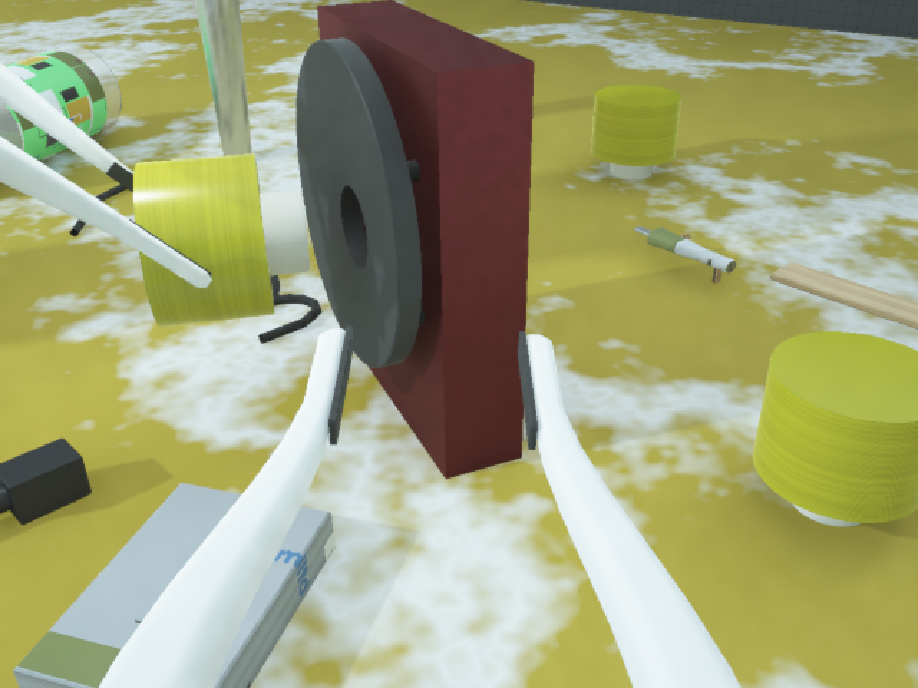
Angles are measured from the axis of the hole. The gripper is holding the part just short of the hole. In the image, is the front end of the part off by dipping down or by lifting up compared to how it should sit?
down

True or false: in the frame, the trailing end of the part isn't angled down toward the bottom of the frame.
True

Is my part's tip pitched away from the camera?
No.

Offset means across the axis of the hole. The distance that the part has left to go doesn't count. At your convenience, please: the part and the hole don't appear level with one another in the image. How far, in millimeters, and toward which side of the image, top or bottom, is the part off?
Toward the top, 1.2 mm

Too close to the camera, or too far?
Too far.
